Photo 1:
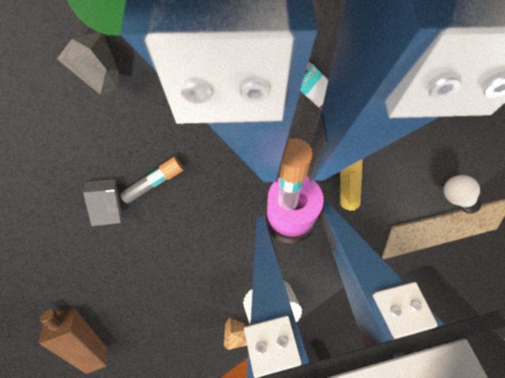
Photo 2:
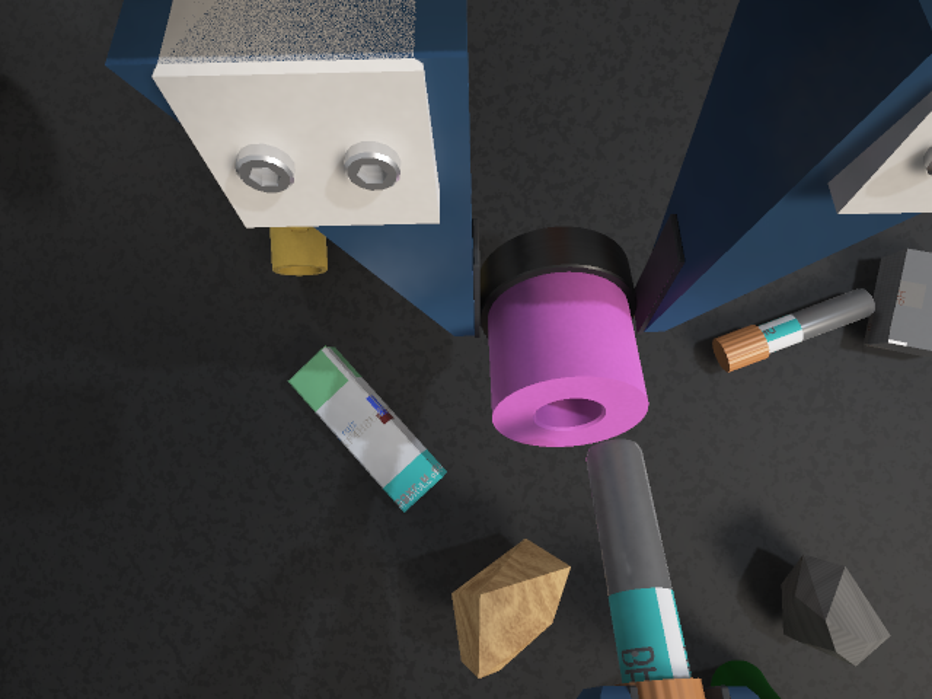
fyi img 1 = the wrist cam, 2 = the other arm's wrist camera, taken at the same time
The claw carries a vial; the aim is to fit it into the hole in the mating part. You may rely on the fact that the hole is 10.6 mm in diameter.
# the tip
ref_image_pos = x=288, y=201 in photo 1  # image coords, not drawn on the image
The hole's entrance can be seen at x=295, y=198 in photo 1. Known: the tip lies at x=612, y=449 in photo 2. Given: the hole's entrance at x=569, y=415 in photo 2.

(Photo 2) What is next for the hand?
Move the vial 6 mm left and 2 mm away from the camera. Then push it straight in.

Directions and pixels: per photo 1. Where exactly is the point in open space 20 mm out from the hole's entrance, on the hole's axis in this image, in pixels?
x=300, y=179

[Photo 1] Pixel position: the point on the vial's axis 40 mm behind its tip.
x=295, y=155

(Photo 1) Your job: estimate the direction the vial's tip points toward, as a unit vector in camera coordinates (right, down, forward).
[0.03, 0.37, 0.93]

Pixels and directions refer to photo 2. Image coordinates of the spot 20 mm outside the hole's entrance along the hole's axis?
x=584, y=542

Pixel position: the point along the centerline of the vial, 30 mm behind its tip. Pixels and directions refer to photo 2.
x=656, y=679

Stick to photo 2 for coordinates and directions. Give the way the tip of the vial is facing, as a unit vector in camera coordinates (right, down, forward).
[-0.05, -0.85, 0.52]

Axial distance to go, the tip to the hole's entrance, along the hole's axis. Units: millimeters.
8 mm

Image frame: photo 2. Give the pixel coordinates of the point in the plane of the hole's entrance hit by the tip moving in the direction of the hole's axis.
x=605, y=404

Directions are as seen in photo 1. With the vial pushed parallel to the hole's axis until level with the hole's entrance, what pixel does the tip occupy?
x=286, y=208
